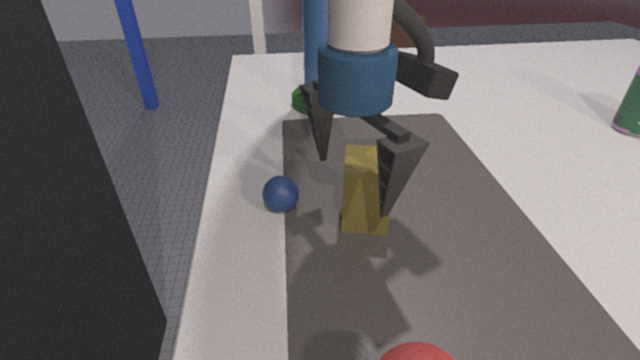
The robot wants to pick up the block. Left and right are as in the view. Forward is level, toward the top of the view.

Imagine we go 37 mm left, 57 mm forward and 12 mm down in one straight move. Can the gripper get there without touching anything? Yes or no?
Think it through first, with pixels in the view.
Path of the gripper's tip: (350, 184) to (310, 162)
Height above the table: 49 mm to 37 mm
After 33 mm, a finger hits the block at (366, 173).
Answer: No
